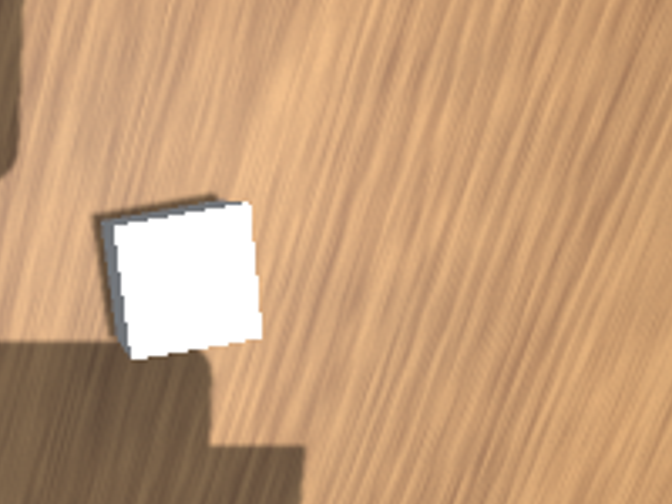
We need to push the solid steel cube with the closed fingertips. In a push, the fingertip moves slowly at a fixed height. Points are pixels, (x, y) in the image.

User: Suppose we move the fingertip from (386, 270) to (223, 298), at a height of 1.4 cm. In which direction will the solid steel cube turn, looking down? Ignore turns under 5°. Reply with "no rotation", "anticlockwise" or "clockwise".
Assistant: clockwise
